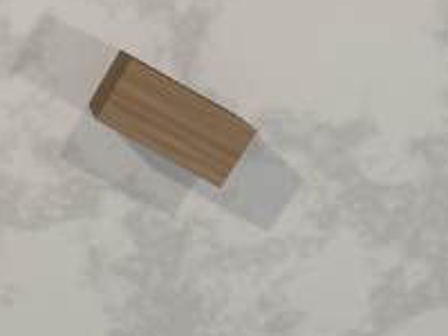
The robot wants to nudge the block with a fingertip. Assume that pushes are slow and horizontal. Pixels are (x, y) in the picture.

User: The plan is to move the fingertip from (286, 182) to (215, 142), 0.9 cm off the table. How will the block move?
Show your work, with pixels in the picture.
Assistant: In the picture, it goes mostly left.
The center of mass is at (168, 116).
The push's line passes through the center of mass.
Pushing left, through the center of mass, slides it with almost no turn.
Answer: It slides along with almost no turn.
